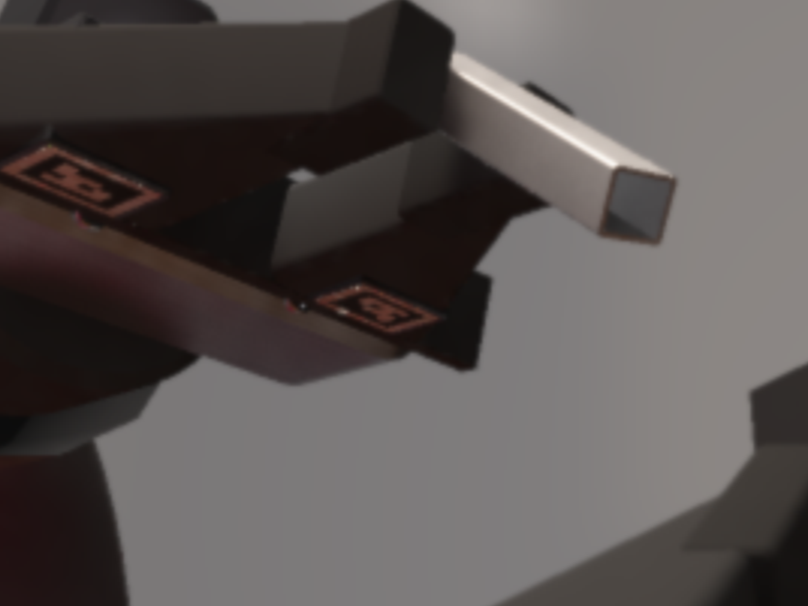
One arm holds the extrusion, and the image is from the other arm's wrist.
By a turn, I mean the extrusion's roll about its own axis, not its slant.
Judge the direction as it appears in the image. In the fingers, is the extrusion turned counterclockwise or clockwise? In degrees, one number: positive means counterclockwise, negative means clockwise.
19.0
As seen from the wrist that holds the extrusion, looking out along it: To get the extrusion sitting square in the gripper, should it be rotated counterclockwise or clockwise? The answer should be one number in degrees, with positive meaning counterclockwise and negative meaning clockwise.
19.0
